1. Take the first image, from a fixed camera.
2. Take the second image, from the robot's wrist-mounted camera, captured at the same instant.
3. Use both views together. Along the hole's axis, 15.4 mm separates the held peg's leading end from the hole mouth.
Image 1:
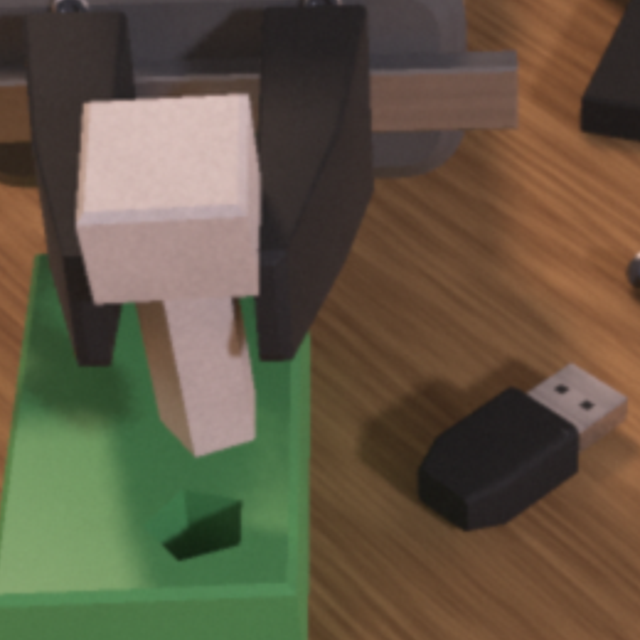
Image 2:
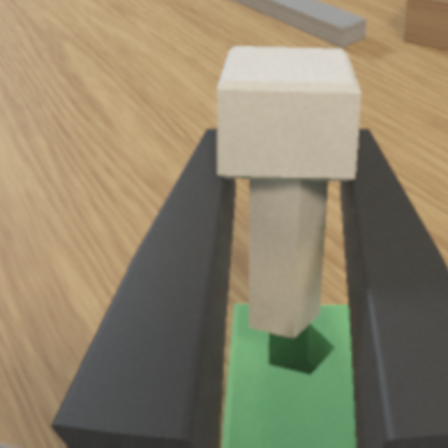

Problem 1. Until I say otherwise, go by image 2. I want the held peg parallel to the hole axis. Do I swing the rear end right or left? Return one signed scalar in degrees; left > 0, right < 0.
1
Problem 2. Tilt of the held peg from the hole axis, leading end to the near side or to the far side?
Near side
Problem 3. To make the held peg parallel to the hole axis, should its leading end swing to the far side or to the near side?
Far side
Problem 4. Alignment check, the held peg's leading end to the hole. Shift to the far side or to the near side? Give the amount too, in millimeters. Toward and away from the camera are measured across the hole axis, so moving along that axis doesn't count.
Far side, 4.1 mm
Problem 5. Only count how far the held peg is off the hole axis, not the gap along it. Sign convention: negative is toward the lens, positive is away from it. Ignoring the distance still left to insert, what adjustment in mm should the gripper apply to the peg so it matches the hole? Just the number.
4.1
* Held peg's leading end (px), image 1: x=212, y=417
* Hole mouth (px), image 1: x=197, y=524
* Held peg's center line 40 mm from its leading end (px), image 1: x=170, y=196
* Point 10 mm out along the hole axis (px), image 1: x=189, y=469
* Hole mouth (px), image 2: x=298, y=347
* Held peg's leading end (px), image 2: x=281, y=313
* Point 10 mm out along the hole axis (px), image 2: x=299, y=316
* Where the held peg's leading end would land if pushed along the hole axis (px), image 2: x=280, y=363
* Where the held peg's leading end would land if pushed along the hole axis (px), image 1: x=223, y=502
